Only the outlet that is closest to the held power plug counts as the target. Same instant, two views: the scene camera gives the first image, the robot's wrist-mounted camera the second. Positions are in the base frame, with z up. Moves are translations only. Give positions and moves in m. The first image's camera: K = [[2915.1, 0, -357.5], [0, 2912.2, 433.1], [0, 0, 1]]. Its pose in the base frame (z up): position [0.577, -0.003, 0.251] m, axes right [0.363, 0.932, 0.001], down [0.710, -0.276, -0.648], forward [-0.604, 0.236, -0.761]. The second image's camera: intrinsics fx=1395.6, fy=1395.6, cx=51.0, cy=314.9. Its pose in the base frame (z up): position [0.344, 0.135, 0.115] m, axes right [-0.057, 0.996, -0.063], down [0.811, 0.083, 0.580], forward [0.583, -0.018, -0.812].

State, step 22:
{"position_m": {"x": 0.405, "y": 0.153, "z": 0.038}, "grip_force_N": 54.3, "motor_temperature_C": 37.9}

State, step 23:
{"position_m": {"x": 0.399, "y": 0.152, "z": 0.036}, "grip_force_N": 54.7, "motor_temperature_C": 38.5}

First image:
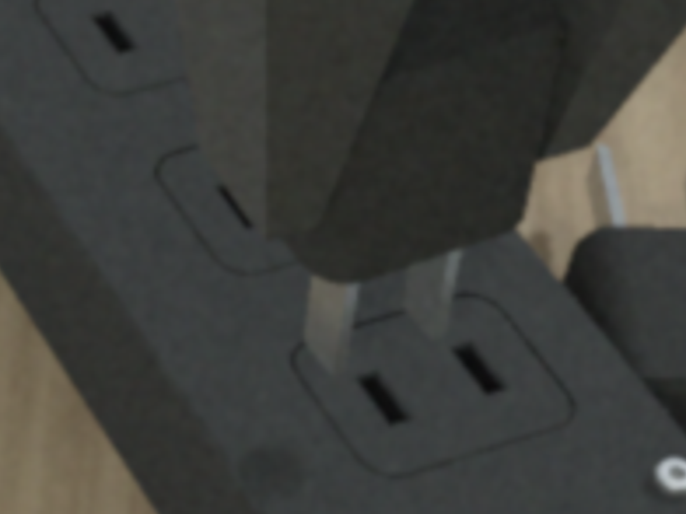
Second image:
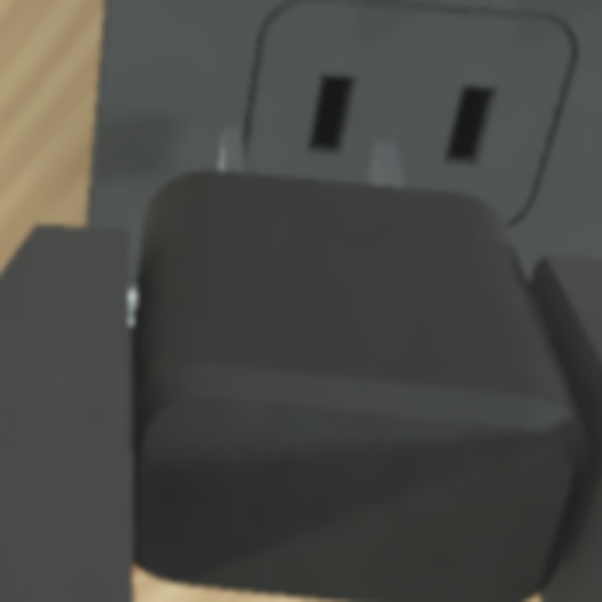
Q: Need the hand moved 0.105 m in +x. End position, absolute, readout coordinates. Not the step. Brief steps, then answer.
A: Now at {"x": 0.399, "y": 0.152, "z": 0.036}
Move by {"x": 0.105, "y": 0.000, "z": 0.000}
x: 0.399 + 0.105 = 0.504
y: 0.152 + 0.000 = 0.152
z: 0.036 + 0.000 = 0.036
Answer: {"x": 0.504, "y": 0.152, "z": 0.036}

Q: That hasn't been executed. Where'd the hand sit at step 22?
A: {"x": 0.405, "y": 0.153, "z": 0.038}
